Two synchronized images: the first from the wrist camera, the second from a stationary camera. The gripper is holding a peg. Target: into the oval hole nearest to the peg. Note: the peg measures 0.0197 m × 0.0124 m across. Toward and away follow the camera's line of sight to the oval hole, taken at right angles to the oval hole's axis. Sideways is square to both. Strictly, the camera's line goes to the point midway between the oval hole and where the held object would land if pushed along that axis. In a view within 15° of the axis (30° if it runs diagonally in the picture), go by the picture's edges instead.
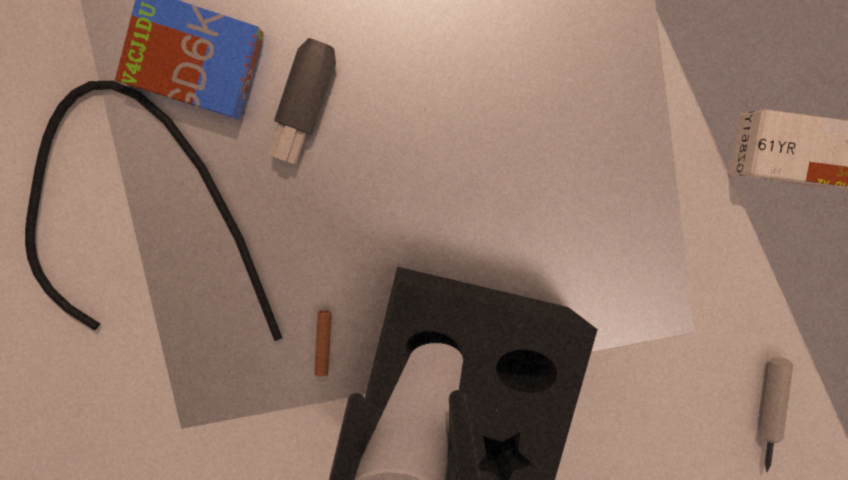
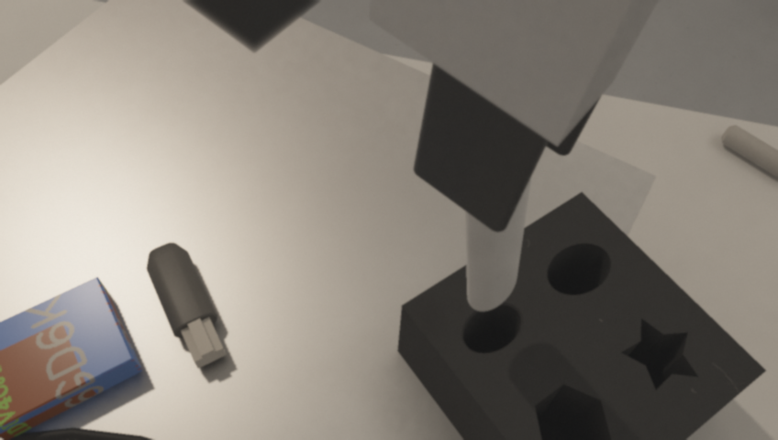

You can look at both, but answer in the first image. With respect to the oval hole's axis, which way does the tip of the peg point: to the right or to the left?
right
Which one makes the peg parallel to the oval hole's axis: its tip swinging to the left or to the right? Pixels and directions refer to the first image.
left
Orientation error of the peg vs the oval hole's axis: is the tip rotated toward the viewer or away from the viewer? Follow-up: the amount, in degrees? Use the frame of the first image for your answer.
away, 4°
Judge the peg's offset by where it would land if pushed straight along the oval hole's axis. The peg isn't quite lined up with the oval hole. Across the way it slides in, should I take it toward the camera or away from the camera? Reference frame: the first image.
away
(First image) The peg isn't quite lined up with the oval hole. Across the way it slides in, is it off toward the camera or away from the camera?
toward
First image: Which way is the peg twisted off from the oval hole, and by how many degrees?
Counterclockwise, 16°
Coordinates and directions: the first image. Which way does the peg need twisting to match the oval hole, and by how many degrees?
Clockwise, 16°
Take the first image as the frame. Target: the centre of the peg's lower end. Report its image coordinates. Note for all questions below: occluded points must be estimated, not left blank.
(436, 359)
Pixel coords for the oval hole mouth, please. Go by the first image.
(433, 350)
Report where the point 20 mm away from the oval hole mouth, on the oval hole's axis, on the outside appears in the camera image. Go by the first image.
(436, 365)
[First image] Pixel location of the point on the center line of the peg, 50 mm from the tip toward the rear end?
(421, 407)
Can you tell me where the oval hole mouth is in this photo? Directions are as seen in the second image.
(492, 327)
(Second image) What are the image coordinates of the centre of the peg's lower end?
(492, 285)
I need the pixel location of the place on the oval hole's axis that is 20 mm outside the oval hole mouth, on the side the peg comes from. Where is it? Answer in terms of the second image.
(502, 301)
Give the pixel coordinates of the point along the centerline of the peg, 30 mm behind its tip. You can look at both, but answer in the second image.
(494, 243)
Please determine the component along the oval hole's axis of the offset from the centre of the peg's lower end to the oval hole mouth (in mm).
26.4 mm
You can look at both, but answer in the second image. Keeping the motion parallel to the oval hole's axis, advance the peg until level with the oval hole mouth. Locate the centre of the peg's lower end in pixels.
(480, 320)
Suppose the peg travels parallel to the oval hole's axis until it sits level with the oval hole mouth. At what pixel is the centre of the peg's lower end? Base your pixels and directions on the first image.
(431, 339)
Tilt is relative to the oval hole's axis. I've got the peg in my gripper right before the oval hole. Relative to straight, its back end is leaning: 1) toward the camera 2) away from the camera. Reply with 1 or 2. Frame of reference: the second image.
1
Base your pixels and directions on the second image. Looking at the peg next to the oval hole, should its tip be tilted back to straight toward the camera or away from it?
Its tip should be tilted back toward the camera.
